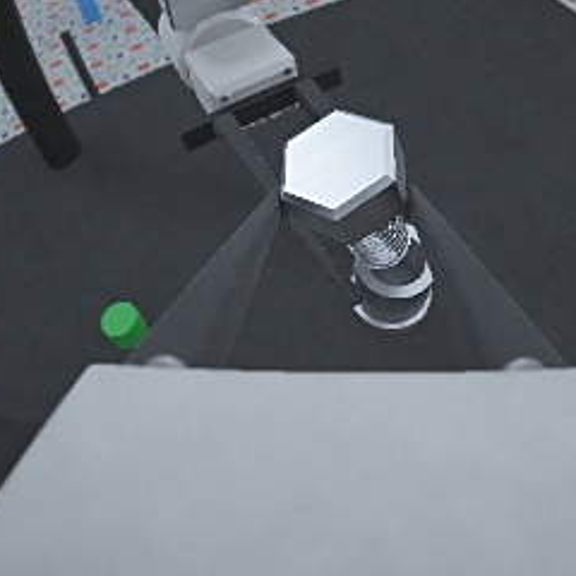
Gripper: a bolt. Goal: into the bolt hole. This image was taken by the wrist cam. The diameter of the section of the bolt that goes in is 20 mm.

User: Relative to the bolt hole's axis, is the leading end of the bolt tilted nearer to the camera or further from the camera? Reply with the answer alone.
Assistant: further
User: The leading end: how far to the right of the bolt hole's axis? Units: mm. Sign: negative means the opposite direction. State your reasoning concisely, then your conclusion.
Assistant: Leading end at (382, 243), bolt hole at (396, 259)
Gap along the axis ≈ 8.0 mm
Pushed straight in, it lands at (380, 254)
Its miss has a component of 16.3 px to the left
Scale that way ≈ 2.84 px/mm
Offset = 16.3 / 2.84 = 5.7 mm
So: -5.7
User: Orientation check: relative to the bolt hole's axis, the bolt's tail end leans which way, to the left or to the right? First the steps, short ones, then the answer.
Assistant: Leading end at (382, 243)
50 mm back along its center line: (338, 164)
If it were straight, that would be at (393, 157)
The difference has a component of 53.4 px to the left
At about 3.75 px/mm, that's 53.4 / 3.75 = 14.2 mm
Its tail end leans asin(14.2 / 50) = 16° that way, so its leading end points to the right
So: left
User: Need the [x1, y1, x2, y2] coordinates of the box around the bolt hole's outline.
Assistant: [367, 233, 426, 286]
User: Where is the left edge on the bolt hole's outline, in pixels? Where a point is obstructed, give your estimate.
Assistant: (367, 254)
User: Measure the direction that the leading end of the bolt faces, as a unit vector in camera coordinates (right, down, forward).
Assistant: [0.28, 0.42, 0.86]
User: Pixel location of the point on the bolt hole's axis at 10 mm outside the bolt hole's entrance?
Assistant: (399, 246)
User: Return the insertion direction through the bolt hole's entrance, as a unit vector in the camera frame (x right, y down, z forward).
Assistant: [-0.01, 0.45, 0.89]
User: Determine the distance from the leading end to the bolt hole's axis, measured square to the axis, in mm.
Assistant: 5.8 mm
